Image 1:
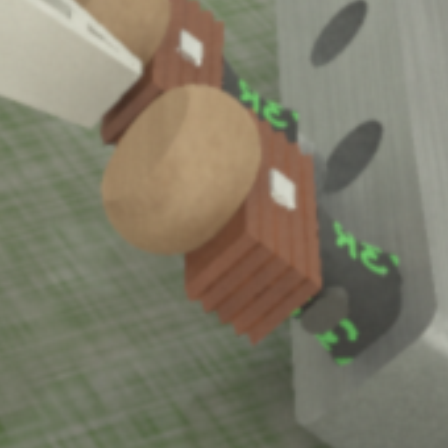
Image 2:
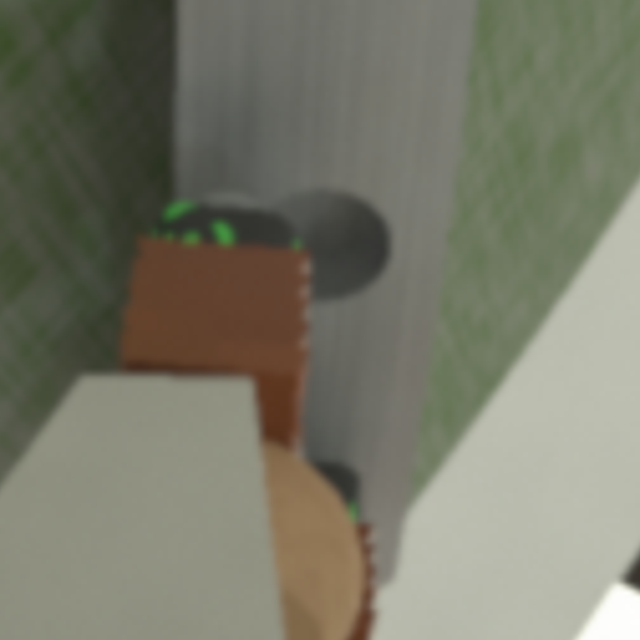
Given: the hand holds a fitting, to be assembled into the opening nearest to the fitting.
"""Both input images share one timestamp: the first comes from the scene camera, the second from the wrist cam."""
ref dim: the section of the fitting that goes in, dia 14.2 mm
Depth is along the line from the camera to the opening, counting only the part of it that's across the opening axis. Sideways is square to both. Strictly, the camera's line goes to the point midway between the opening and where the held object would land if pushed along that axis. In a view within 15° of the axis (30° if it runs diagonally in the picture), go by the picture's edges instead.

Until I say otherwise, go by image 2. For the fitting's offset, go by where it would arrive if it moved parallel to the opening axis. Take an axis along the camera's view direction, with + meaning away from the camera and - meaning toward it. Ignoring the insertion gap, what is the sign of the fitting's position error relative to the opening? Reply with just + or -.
-
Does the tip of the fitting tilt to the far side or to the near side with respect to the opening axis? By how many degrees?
0°
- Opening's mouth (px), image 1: [350, 157]
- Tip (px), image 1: [307, 189]
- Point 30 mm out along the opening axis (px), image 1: [228, 61]
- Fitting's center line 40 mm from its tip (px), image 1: [144, 64]
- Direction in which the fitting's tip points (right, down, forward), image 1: [0.78, 0.49, 0.38]
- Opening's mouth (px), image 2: [322, 246]
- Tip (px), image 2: [227, 230]
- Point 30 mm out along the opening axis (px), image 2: [325, 427]
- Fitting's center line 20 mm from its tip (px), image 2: [217, 343]
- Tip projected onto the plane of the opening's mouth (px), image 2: [227, 229]
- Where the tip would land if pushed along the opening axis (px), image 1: [307, 189]
